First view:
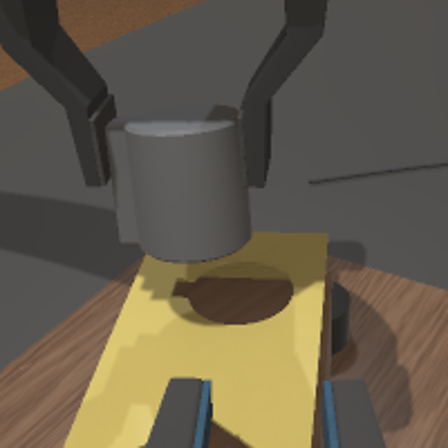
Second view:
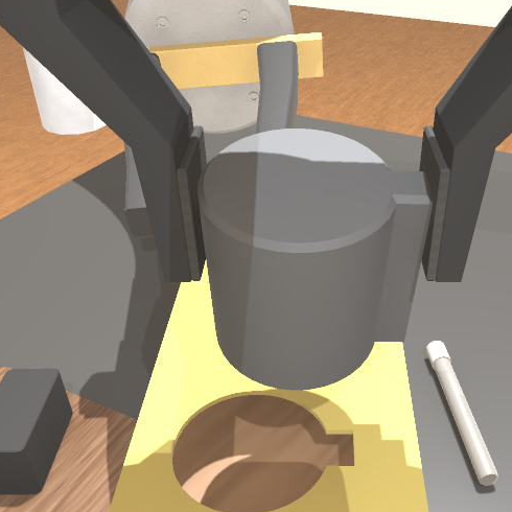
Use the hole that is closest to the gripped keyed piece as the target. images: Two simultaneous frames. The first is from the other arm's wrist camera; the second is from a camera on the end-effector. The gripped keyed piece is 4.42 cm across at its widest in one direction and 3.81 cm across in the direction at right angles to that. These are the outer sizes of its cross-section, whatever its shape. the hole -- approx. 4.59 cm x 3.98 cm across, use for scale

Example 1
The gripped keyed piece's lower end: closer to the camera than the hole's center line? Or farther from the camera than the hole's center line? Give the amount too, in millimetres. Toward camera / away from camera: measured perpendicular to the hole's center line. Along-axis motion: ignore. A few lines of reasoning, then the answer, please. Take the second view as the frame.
The second view: bottom at (296, 327), hole at (251, 446)
The first view: bottom at (195, 240), hole at (240, 289)
Let g be the gap along the axis, d the offset away from the second view's camera, and s the offset to the right in the second view
s ≈ 12.6 mm
In the second view it looks 26.5 mm out along the axis: 0.65 g + 0.76 d - 0.04 s = 26.5
In the first view it looks 17.9 mm out along the axis: 0.79 g - 0.61 d + 0.06 s = 17.9
Solving: g = 29.6 mm, d = 10.2 mm
Answer: Farther, 10.2 mm
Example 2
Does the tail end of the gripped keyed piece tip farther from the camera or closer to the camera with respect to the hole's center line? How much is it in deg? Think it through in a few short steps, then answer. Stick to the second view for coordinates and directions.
If it were straight, the gripped keyed piece would be seen about 51° from end-on
It's seen about 41° from end-on
Its tail end leans 51 - 41 = 10° closer to the camera, so its bottom points farther from the camera
Answer: Closer, 10 degrees
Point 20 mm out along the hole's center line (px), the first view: (236, 245)
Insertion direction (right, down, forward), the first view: [0.06, 0.86, 0.51]
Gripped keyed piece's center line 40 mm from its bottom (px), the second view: (298, 192)
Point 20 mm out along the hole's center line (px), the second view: (246, 389)
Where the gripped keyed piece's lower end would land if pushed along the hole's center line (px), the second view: (298, 413)
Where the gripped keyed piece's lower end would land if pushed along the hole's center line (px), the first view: (204, 308)
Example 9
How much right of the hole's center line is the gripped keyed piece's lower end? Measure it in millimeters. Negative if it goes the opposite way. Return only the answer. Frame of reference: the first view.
-13.9
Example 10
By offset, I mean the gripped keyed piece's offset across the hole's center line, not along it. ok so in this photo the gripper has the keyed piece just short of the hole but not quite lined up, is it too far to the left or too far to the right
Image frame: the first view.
too far to the left
